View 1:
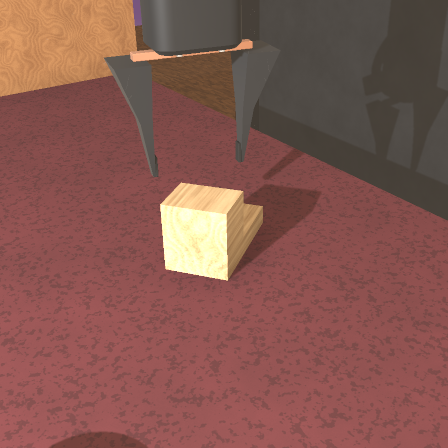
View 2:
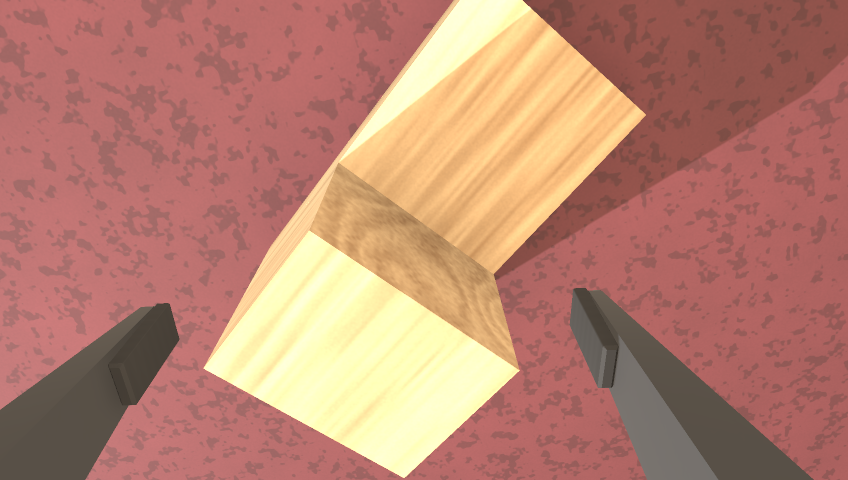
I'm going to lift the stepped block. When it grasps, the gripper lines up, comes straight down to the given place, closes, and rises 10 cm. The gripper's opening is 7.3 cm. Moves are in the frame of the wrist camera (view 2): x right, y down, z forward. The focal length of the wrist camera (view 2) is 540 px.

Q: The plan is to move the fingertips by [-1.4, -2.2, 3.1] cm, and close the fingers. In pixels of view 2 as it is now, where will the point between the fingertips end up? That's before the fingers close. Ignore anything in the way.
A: [325, 206]

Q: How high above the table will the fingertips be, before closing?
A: 4.3 cm

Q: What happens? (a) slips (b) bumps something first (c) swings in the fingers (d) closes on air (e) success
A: a
